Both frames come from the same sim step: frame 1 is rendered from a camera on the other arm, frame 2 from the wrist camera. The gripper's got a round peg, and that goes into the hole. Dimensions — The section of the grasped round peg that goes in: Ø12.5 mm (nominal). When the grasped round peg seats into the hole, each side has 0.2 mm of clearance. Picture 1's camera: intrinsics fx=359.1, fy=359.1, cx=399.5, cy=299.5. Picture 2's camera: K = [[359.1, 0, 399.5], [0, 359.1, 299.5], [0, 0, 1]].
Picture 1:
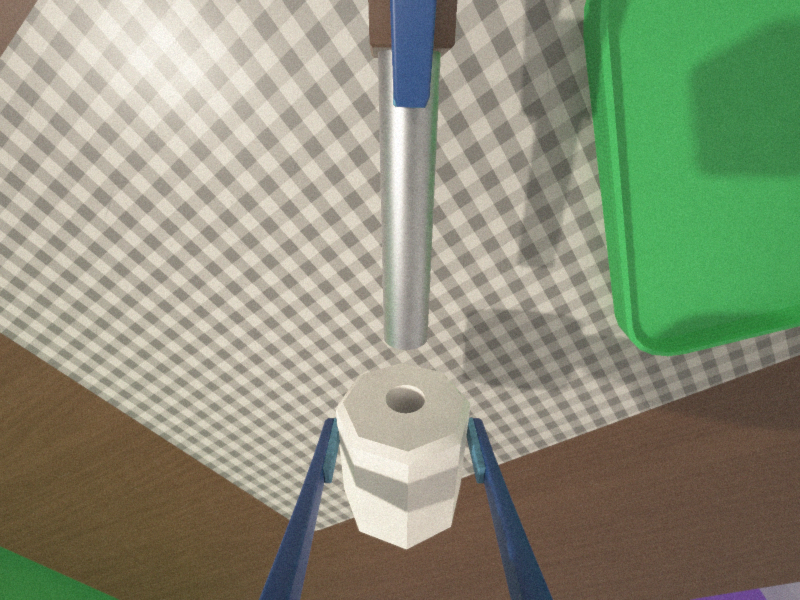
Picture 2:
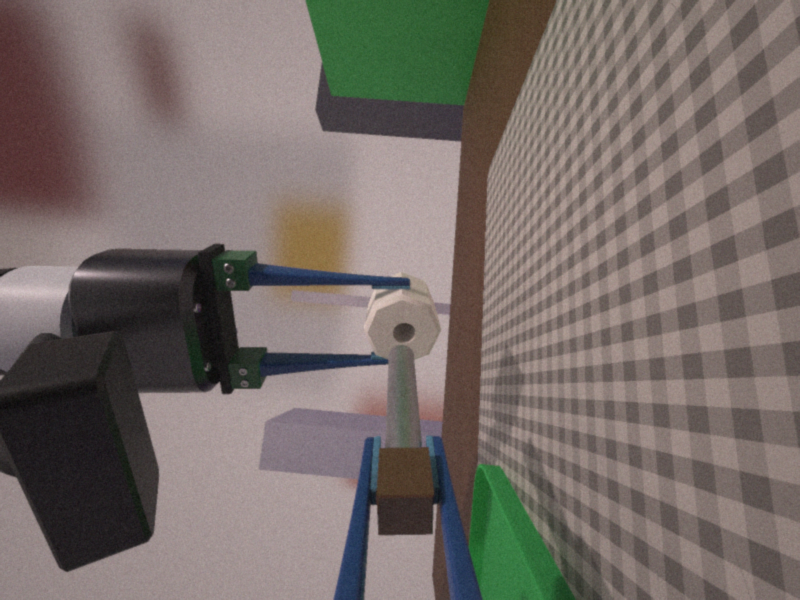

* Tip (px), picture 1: x=405, y=337
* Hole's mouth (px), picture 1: x=405, y=398
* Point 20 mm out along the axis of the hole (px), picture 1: x=405, y=347
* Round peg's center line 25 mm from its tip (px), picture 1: x=406, y=254
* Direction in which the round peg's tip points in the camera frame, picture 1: [0.00, 0.88, 0.47]
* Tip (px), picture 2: x=401, y=356
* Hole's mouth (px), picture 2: x=404, y=333
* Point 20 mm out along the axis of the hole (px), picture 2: x=405, y=351
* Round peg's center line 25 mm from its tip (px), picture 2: x=402, y=386
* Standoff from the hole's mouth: 2.51 cm
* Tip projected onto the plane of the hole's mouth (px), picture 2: x=400, y=332
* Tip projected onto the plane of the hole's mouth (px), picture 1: x=404, y=402

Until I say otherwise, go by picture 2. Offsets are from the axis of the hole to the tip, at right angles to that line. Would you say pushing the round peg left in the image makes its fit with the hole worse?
Yes

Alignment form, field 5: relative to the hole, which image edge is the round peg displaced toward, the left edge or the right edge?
Left edge

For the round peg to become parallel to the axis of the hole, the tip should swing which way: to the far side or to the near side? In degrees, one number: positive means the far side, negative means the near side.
0

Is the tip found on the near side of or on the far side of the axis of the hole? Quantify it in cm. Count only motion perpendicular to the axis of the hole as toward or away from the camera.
0.03 cm to the near side
